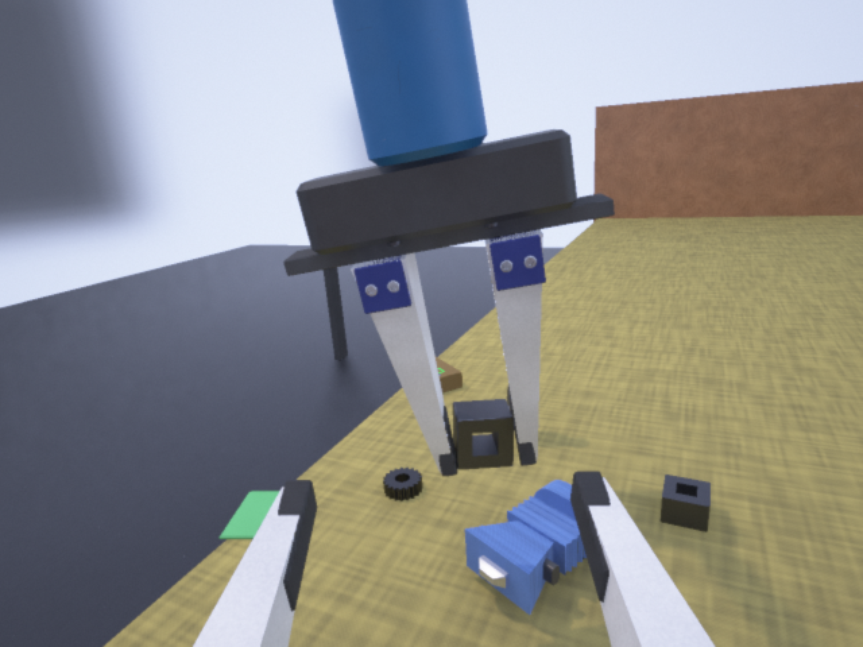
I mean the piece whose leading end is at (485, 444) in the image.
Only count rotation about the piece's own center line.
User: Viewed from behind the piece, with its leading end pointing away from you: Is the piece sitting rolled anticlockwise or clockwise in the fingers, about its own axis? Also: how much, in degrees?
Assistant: anticlockwise, 10°
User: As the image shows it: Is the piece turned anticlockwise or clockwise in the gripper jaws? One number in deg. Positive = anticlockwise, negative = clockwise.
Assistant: -10
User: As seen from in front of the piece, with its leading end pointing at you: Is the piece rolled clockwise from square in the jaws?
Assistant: yes
